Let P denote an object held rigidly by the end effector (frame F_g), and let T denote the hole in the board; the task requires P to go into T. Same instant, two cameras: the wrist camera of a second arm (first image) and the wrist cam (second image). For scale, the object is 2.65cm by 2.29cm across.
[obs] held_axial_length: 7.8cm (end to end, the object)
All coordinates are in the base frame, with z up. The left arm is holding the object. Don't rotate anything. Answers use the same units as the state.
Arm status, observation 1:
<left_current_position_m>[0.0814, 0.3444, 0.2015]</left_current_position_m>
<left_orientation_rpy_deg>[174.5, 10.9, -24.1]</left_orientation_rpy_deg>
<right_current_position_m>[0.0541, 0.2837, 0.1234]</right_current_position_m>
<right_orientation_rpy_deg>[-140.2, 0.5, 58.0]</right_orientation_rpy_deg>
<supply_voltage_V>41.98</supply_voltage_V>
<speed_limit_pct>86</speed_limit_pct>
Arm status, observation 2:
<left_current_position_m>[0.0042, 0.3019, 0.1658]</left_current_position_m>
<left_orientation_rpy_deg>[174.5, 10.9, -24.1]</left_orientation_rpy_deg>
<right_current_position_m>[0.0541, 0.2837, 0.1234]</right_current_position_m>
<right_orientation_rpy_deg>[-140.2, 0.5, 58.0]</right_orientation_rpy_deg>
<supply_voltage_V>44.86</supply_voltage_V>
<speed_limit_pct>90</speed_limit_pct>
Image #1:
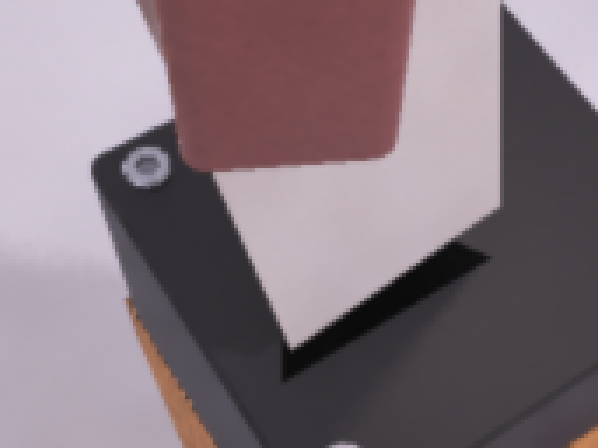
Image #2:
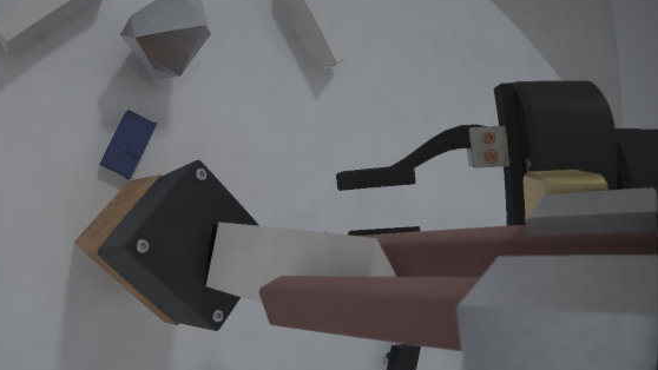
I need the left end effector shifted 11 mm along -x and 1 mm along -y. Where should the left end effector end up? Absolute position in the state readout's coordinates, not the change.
[-0.0068, 0.3009, 0.1658]

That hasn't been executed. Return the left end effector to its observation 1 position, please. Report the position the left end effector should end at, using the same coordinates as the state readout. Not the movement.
[0.0814, 0.3444, 0.2015]

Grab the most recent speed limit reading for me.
90%
